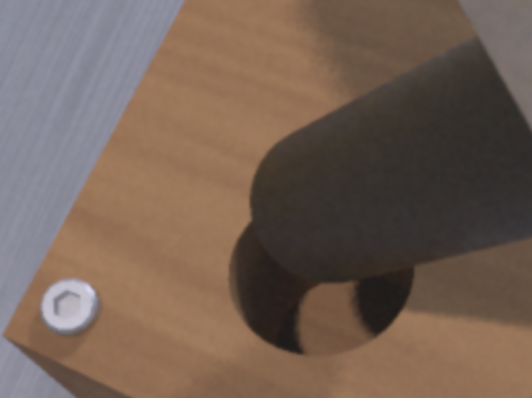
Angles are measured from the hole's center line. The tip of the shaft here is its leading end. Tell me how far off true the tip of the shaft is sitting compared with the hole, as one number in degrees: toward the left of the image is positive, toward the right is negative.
21.7°
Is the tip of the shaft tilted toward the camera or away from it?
away
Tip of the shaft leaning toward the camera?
No
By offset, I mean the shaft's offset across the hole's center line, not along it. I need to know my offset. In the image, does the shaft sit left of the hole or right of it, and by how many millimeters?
Right of it, 2.8 mm
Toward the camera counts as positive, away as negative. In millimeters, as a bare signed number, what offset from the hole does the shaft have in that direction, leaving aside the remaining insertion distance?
-2.4
